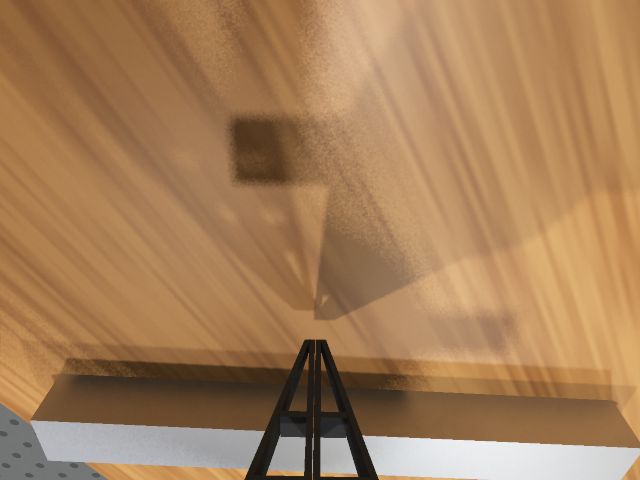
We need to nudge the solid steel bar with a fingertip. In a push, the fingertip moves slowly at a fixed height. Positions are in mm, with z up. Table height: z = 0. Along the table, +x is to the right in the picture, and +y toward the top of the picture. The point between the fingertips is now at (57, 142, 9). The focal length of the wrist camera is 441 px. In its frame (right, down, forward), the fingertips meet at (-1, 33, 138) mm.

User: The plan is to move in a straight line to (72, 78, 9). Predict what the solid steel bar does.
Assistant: It slides along with almost no turn.

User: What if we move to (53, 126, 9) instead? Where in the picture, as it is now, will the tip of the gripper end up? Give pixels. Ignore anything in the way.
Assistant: (303, 379)

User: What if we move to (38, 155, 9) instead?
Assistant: (250, 314)
